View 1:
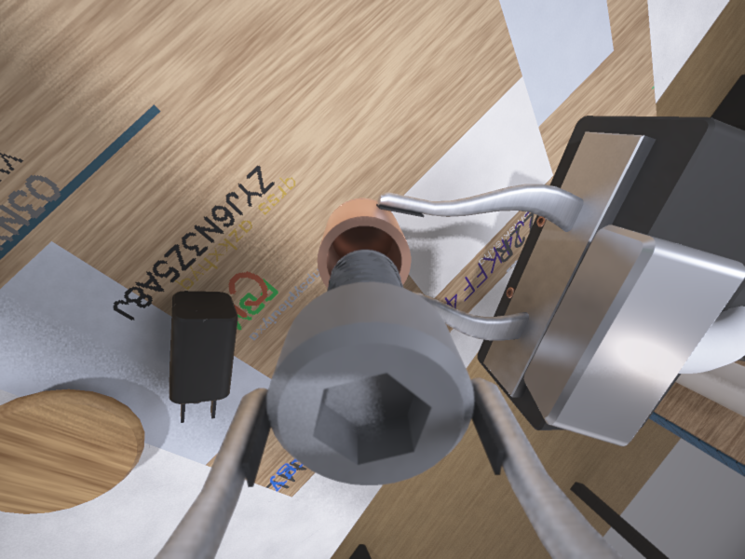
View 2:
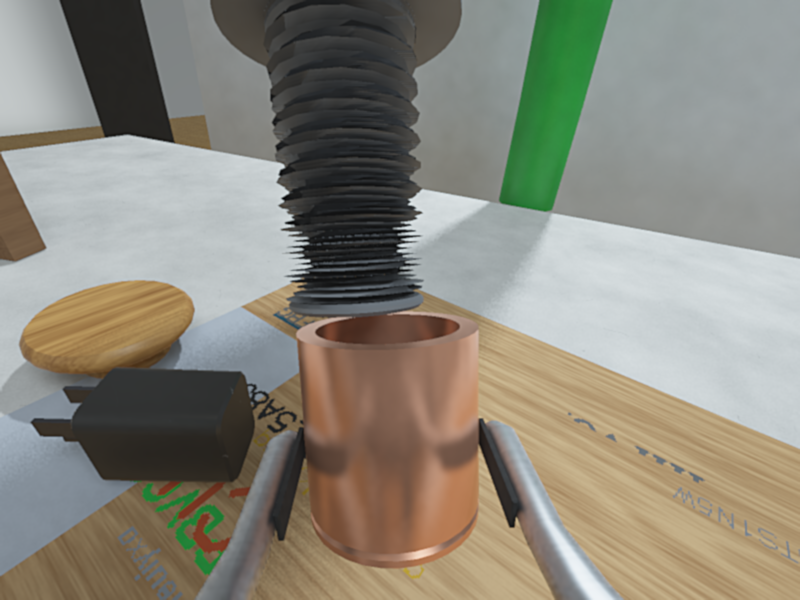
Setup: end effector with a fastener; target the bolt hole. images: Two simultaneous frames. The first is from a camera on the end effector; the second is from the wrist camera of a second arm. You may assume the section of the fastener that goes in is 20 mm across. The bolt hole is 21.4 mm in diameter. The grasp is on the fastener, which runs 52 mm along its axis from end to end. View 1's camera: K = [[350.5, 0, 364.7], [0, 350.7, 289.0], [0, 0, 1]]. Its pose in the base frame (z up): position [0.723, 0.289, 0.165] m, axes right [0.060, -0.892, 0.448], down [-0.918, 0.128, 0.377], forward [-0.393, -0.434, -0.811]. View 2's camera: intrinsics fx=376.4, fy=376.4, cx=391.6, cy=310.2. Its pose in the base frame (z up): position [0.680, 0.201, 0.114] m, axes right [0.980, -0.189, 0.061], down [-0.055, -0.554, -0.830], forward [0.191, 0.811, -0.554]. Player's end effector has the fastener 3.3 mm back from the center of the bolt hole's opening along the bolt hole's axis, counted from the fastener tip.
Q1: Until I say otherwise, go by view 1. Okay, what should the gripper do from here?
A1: Move the fastener 4.4 mm to the near side. Then push it straight in.
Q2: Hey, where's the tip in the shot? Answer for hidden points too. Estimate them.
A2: (364, 281)
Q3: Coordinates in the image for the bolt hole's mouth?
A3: (364, 262)
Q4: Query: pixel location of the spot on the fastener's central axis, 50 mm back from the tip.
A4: (370, 411)
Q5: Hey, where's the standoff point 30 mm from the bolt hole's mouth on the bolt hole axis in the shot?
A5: (367, 312)
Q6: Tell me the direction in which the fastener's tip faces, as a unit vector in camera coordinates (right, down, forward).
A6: [-0.02, -0.41, 0.91]
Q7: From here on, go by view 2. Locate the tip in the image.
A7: (357, 306)
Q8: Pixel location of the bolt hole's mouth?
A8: (387, 326)
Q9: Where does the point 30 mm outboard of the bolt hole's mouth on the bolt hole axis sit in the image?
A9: (378, 111)
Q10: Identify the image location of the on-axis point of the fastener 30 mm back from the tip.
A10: (344, 83)
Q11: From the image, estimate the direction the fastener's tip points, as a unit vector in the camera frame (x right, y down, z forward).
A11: [0.04, 0.99, 0.15]
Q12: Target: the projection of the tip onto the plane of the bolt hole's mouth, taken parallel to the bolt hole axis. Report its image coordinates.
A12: (358, 329)
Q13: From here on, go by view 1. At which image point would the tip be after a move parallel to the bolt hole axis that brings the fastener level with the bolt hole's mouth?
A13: (364, 277)
